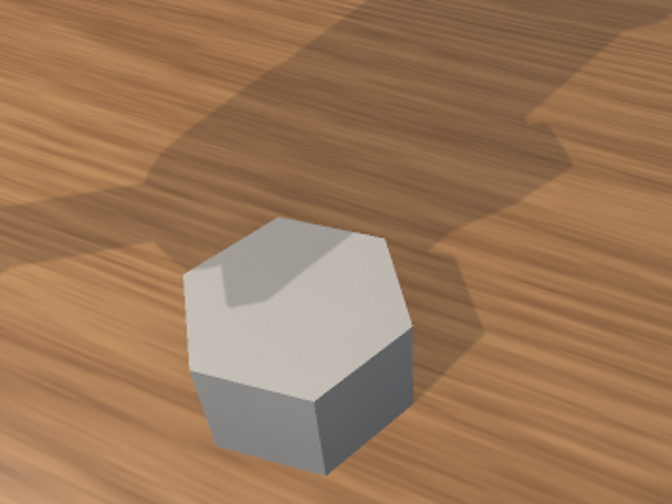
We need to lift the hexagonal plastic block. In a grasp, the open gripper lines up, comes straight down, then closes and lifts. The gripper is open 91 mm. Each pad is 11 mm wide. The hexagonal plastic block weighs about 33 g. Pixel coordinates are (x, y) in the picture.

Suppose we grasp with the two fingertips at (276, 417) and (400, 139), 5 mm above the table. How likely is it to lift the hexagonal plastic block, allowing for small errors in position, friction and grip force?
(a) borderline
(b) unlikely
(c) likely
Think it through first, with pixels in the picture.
Way in: a finger hits the hexagonal plastic block at (282, 391).
Answer: b
